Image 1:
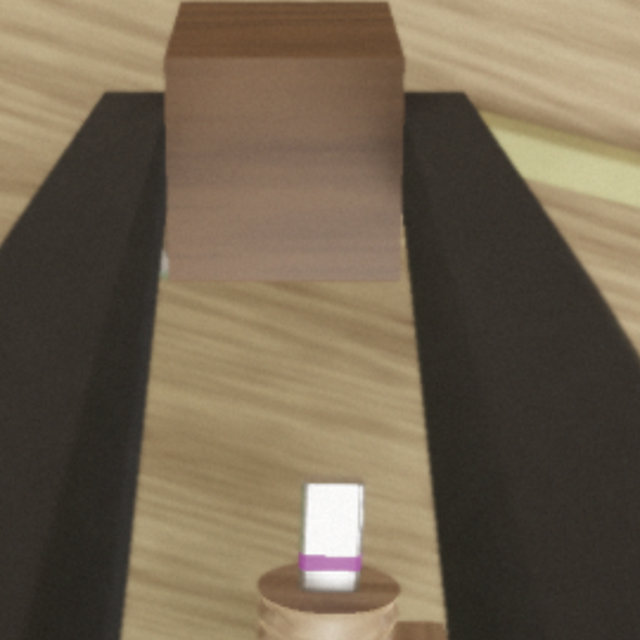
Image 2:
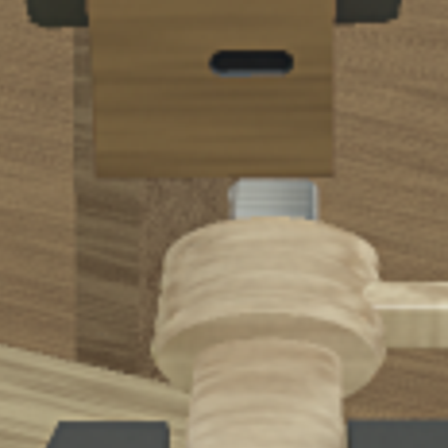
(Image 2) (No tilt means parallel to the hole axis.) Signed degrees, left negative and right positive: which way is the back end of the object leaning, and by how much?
-2°
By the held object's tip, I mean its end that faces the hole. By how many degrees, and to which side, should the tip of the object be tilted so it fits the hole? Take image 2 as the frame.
2° to the left
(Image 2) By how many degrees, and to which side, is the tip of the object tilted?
2° to the right
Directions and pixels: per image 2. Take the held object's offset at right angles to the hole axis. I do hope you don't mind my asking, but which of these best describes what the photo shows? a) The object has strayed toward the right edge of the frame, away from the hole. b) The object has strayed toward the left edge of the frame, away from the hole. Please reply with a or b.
a
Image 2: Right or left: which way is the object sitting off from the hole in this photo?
right
